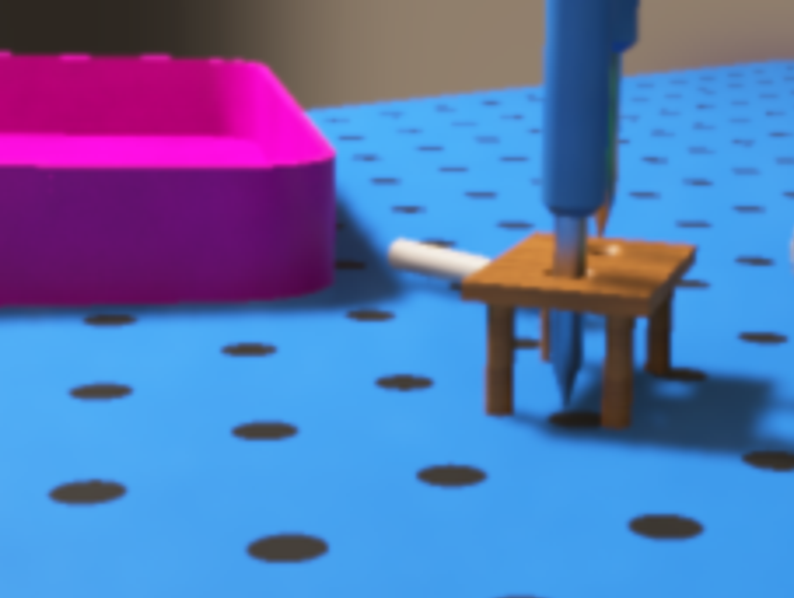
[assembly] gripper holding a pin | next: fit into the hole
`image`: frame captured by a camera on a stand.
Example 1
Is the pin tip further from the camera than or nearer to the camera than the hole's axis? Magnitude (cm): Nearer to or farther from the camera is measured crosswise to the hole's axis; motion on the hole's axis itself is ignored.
Can't tell exactly from this view: probably between 0.60 cm nearer and 0.80 cm further. I'd look again from closer, or from another side.
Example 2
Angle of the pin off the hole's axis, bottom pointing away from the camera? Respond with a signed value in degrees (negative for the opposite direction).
-1
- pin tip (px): [600, 236]
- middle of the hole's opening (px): [598, 249]
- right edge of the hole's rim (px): [617, 250]
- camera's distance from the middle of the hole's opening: 30.3 cm
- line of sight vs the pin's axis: 81°
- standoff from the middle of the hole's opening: 0.22 cm
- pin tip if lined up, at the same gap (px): [599, 237]
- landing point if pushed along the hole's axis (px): [599, 248]
